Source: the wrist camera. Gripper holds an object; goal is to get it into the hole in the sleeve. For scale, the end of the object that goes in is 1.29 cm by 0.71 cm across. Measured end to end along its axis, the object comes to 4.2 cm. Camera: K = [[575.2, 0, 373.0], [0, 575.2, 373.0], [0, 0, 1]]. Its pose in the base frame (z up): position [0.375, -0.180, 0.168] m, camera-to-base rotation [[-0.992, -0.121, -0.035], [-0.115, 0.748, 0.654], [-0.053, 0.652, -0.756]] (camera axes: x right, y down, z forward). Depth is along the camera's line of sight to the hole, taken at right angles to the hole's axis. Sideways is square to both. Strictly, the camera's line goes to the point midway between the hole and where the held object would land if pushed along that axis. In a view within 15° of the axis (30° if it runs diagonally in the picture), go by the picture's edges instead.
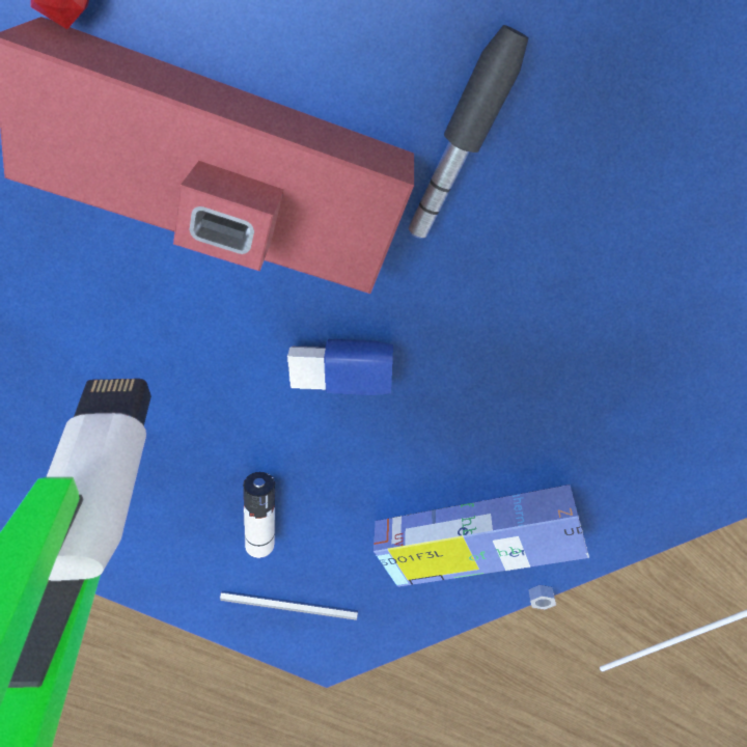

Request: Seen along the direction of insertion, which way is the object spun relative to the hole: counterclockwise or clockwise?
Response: It's spun counterclockwise.
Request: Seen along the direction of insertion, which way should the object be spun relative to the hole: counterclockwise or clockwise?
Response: It should be spun clockwise.
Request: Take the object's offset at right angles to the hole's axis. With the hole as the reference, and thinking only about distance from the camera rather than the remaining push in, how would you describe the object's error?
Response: Further from the camera than the target
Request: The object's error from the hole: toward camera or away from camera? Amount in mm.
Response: Away from camera, 27.2 mm.
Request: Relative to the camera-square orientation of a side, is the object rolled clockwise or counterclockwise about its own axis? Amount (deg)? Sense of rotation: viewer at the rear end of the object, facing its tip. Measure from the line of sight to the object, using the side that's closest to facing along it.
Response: 24° counterclockwise
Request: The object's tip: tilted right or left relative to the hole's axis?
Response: left
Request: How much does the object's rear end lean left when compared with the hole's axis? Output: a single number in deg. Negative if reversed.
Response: -9
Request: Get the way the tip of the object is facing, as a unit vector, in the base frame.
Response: [0.15, -0.05, -0.99]
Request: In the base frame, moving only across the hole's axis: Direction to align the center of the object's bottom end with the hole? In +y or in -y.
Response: -y
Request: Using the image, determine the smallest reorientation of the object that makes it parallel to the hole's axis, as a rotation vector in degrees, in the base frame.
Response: [3, 9, 0]
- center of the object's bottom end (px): (119, 389)
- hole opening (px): (221, 230)
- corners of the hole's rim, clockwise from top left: (196, 208), (251, 226), (245, 252), (192, 235)
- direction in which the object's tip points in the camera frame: [-0.09, -0.70, 0.71]
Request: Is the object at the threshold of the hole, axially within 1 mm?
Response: no
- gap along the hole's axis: 35.7 mm
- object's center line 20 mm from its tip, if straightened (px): (80, 457)
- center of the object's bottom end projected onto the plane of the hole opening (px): (170, 300)
